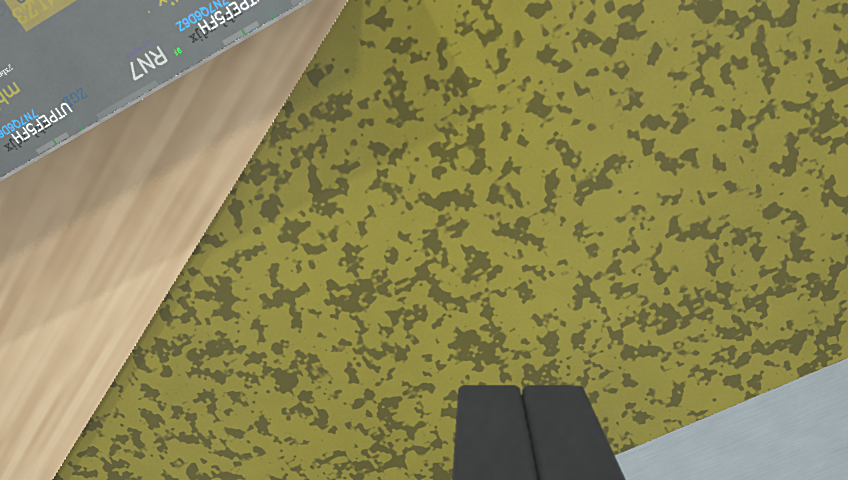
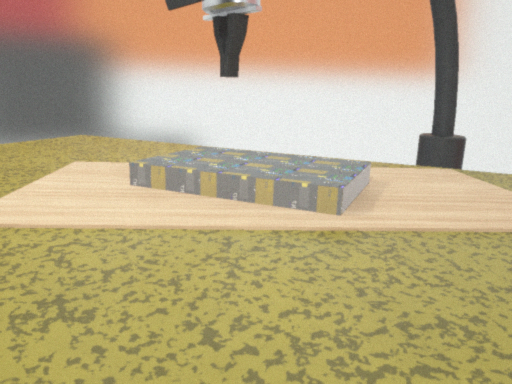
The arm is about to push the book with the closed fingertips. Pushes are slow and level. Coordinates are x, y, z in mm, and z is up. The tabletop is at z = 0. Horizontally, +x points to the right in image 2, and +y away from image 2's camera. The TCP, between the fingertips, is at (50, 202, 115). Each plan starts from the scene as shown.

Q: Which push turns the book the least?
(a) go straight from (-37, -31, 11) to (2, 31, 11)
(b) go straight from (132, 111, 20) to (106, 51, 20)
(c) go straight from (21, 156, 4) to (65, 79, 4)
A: (b)

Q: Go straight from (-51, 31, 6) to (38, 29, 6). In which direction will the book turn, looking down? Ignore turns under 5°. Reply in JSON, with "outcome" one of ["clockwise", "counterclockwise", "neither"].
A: {"outcome": "neither"}

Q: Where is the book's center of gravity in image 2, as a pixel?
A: (256, 173)

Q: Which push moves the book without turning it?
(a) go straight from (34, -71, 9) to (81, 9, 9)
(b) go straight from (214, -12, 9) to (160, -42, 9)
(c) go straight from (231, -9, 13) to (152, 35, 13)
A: (a)

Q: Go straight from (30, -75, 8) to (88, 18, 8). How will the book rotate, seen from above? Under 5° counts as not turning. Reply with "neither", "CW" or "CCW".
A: neither

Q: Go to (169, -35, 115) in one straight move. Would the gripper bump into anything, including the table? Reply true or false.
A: false
